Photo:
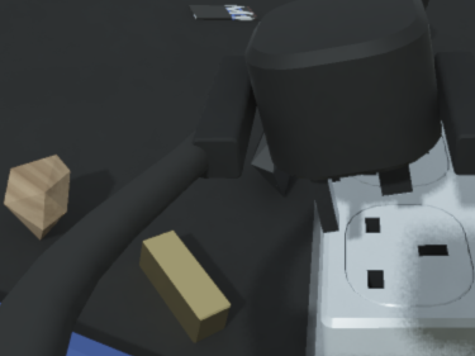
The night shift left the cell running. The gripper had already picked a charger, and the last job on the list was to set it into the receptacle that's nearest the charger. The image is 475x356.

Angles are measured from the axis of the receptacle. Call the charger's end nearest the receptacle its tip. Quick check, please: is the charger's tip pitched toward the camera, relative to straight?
Yes
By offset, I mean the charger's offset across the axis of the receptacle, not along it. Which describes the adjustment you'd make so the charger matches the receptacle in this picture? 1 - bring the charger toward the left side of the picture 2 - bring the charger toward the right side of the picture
2
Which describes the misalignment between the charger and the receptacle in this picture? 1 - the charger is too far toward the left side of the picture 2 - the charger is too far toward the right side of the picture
1
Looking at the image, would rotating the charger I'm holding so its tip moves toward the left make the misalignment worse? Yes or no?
No
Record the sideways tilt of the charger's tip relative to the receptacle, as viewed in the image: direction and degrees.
Right, 9°
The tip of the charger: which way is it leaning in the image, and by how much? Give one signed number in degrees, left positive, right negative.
-9°
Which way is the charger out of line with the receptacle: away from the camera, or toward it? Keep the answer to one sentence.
It is out of line toward the camera.
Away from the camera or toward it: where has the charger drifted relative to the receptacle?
Toward it
